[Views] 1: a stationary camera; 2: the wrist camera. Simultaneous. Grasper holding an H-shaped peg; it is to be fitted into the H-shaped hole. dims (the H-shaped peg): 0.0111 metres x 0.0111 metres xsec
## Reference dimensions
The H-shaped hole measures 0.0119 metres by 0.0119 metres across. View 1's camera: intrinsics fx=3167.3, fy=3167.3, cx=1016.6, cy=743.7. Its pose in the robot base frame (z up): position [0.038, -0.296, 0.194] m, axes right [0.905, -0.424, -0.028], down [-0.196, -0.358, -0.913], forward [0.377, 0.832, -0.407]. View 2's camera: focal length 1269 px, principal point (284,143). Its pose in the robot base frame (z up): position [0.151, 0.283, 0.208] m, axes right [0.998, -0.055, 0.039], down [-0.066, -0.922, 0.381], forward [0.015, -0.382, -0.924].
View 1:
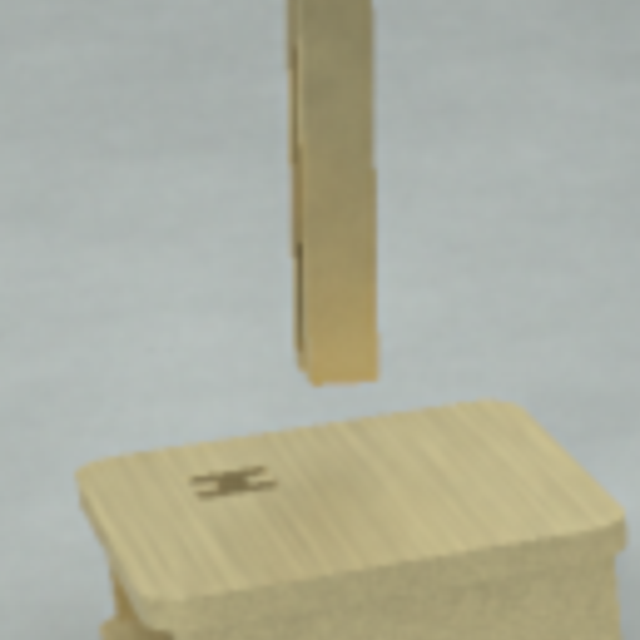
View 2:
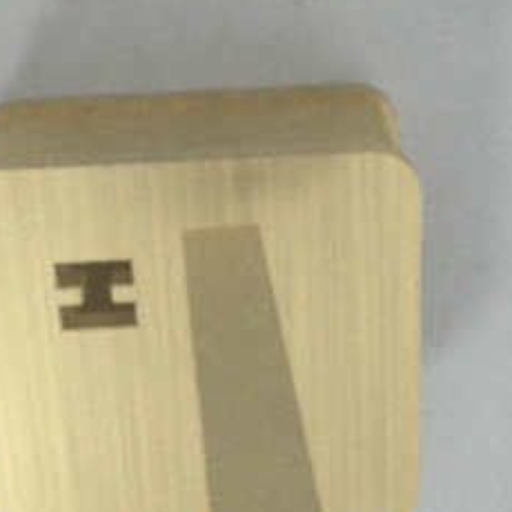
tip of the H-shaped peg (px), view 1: (336,374)
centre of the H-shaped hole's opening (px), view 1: (232,481)
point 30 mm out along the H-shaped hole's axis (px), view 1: (206,296)
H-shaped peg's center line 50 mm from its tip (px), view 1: (330,66)
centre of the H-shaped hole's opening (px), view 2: (96,295)
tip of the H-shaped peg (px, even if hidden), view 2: (222,258)
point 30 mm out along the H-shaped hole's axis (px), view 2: (74,404)
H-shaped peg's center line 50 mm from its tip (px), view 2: (258,484)
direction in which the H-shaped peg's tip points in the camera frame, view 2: [-0.12, -0.42, 0.90]
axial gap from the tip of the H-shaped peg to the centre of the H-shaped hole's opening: 11 mm
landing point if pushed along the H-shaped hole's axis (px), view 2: (222,224)
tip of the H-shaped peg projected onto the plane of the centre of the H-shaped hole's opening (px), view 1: (344,441)
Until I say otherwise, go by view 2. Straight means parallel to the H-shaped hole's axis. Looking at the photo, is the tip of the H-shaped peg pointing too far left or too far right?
It's pointing too far left.
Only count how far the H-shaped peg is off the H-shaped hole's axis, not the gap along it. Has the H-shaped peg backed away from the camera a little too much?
No
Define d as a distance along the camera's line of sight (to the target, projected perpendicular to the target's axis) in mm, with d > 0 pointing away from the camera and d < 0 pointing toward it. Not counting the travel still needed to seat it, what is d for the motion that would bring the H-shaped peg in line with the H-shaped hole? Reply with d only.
15
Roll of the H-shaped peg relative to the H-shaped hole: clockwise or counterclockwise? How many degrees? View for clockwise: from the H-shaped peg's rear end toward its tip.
0 degrees
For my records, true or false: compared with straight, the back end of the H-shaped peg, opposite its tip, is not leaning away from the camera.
False
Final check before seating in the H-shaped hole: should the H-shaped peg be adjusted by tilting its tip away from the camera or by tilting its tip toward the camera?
It should be adjusted by tilting its tip 2° away from the camera.
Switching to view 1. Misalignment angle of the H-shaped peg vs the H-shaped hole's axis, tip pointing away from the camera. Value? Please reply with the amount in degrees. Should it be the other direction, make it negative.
2
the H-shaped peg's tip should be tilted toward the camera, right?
yes
